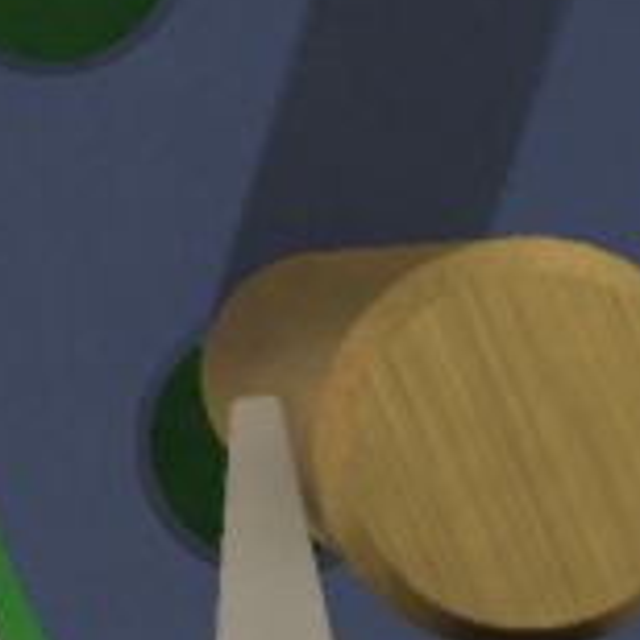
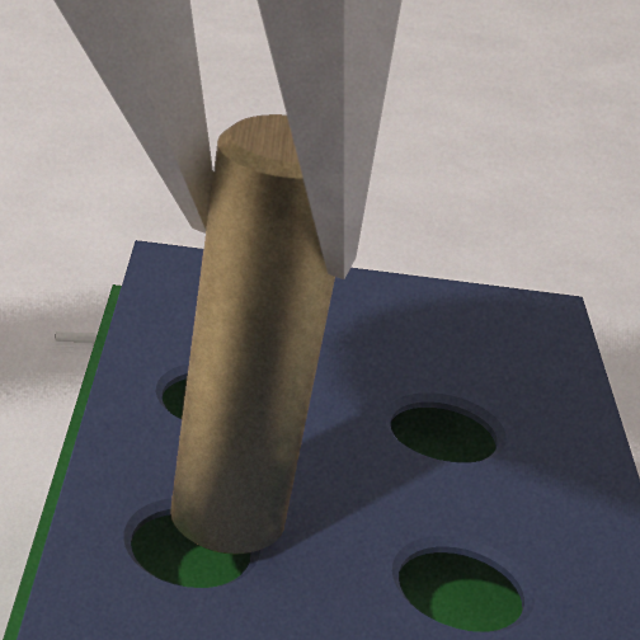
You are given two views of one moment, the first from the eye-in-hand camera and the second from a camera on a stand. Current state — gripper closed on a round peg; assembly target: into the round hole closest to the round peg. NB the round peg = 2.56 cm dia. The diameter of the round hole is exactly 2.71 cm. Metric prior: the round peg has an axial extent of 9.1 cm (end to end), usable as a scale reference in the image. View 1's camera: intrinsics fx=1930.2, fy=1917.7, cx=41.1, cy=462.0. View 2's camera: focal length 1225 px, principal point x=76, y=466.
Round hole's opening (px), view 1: x=275, y=441
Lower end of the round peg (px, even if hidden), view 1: x=320, y=372
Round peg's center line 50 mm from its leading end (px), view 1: x=406, y=404
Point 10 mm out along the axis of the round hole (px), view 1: x=287, y=450
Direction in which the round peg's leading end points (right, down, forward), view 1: [0.00, -0.10, 1.00]
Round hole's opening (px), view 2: x=191, y=540
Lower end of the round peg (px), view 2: x=226, y=521
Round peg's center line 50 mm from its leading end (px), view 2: x=258, y=331
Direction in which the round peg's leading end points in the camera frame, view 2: [-0.05, 0.79, 0.61]
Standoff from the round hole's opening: 2.5 mm
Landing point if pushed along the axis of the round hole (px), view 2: x=225, y=530
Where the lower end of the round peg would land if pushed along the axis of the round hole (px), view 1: x=316, y=371
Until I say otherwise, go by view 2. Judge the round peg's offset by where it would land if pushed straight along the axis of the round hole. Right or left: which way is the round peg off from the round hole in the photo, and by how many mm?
Right, 7.0 mm
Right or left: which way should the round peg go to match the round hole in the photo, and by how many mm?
Left, 7.0 mm
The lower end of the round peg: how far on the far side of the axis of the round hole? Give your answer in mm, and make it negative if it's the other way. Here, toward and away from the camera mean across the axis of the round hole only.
+5.3
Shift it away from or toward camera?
Toward
